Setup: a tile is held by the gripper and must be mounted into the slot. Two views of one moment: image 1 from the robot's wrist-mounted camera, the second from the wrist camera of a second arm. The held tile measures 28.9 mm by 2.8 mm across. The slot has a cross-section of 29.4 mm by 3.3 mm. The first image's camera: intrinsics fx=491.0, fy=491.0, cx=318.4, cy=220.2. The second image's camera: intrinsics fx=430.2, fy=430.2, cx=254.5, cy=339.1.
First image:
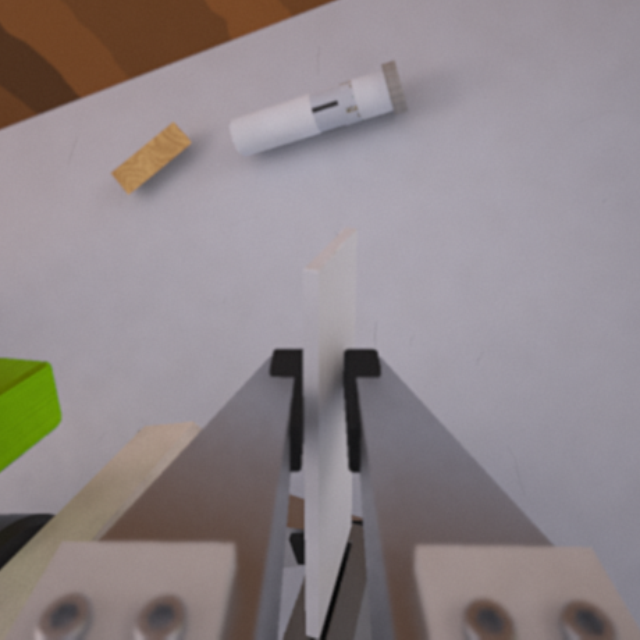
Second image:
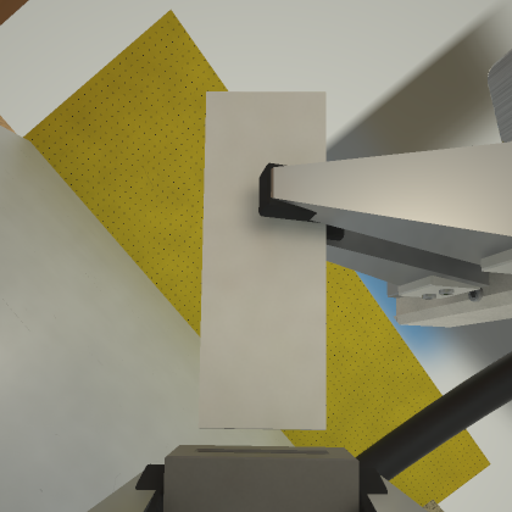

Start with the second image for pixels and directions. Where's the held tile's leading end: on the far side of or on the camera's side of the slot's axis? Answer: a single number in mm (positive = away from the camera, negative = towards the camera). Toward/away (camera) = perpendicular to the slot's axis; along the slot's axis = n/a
0.0

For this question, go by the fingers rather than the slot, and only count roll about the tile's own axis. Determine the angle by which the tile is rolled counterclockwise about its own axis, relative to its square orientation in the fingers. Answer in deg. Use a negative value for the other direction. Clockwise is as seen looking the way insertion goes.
-16

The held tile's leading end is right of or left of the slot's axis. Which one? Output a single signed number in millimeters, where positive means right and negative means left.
0.0

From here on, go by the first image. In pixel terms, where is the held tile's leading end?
(331, 574)

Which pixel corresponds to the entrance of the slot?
(331, 591)

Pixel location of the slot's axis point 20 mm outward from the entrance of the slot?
(331, 522)

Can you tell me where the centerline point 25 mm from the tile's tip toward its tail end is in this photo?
(331, 485)

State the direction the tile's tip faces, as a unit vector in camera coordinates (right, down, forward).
[0.00, 0.97, 0.24]

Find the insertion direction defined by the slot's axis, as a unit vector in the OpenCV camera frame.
[0.00, 0.97, 0.24]

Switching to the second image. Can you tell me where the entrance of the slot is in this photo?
(261, 451)

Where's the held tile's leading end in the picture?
(261, 428)

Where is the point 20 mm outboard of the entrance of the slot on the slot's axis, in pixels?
(262, 363)

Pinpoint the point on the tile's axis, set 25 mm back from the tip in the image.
(263, 320)

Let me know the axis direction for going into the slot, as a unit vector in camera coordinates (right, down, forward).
[-0.01, 1.00, -0.08]

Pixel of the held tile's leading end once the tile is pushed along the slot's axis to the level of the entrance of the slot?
(261, 451)

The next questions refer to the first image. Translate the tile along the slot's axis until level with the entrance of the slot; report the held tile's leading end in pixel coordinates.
(331, 591)
